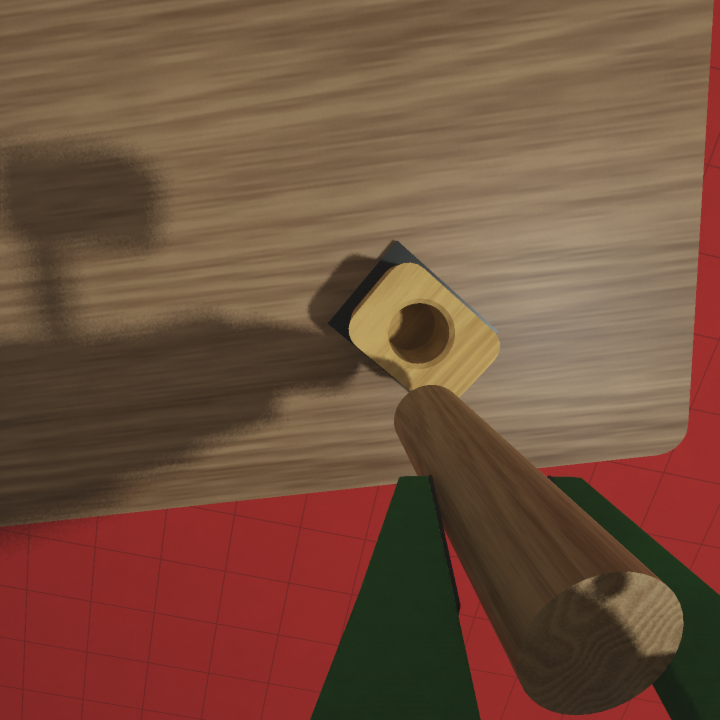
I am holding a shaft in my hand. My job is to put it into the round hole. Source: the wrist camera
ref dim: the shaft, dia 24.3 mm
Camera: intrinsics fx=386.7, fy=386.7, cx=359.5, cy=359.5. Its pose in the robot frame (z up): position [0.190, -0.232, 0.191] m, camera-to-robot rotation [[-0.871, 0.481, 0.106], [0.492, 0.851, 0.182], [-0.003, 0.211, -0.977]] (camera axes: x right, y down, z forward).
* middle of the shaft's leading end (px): [429, 419]
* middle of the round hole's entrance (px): [419, 334]
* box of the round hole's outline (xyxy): [388, 303, 450, 364]
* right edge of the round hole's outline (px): [450, 334]
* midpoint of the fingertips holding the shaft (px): [488, 481]
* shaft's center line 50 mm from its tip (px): [495, 507]
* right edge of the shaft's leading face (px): [463, 417]
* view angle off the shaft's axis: 27.8°
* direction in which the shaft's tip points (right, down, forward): [-0.12, -0.23, 0.97]

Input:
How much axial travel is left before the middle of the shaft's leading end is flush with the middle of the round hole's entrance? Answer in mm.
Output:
Hard to tell from nearly end-on: probably 16 to 33 mm. A look from the side would help.
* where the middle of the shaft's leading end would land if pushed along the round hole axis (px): [417, 394]

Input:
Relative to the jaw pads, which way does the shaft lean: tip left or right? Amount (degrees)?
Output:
left, 6.8°

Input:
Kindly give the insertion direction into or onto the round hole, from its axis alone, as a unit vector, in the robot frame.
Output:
[0.00, 0.00, -1.00]

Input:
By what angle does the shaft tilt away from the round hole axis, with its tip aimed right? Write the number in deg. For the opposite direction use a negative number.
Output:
-6.8

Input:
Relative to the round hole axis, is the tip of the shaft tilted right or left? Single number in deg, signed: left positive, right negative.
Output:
6.8

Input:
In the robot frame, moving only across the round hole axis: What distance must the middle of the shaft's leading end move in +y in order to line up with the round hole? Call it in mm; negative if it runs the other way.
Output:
-21.5

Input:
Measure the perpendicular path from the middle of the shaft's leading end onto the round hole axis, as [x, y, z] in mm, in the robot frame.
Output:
[-12.3, -21.5, 0.0]

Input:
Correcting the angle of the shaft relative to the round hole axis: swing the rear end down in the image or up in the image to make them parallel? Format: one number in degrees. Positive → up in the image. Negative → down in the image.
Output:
1.4

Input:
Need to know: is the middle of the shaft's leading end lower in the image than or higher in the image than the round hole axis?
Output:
lower

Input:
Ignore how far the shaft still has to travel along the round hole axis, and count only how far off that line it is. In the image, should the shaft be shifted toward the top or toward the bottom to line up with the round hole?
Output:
Toward the top
